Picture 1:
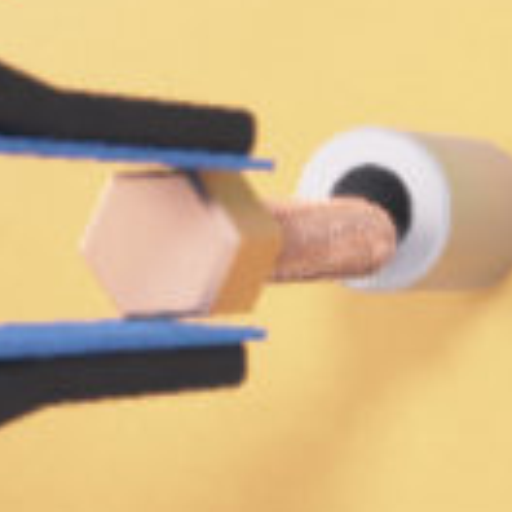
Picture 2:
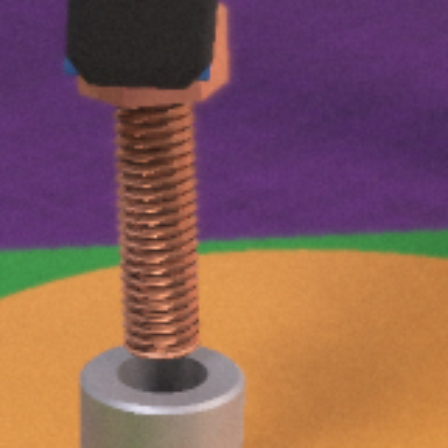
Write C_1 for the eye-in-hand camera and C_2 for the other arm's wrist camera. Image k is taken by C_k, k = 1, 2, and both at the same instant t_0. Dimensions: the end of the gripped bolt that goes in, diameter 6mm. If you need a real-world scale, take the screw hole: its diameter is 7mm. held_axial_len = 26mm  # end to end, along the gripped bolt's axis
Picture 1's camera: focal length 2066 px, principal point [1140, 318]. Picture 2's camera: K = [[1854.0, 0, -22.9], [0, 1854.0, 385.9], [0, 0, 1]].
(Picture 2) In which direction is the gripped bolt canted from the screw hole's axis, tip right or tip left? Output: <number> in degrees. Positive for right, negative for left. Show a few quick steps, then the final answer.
Tip at [161, 345]
10 mm back along its center line: [157, 221]
If it were straight, that would be at [163, 222]
The difference has a component of 6.0 px left
At about 13.6 px/mm, that's 6.0 / 13.6 = 0.4 mm
Its tail end leans asin(0.4 / 10) = 2° that way, so its tip points right
So: +2
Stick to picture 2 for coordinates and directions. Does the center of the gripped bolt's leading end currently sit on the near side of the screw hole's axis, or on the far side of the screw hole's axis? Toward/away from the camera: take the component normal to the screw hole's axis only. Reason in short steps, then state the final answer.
Picture 2: tip at [161, 345], screw hole at [161, 372]
Picture 1: tip at [359, 239], screw hole at [369, 209]
Let g be the gap along the axis, d the offset away from picture 2's camera, and s the offset to the right in picture 2
s ≈ -0.1 mm
In picture 2 it looks 2.1 mm out along the axis: 0.9 g + 0.43 d = 2.1
In picture 1 it looks 2.2 mm across the axis (down is positive): 1.0 d - 0.05 s = 2.2
Solving: g = 1.3 mm, d = 2.2 mm
So: far side
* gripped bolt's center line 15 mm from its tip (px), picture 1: [250, 242]
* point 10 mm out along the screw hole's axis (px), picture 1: [295, 207]
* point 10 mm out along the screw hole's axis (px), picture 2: [163, 249]
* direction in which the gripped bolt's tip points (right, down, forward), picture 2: [0.07, 0.91, 0.42]
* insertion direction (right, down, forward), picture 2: [0.03, 0.90, 0.43]
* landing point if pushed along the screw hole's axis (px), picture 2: [161, 360]
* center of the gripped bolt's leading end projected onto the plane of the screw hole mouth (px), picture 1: [368, 239]
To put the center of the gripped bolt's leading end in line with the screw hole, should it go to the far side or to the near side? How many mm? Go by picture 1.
0.1 mm to the near side
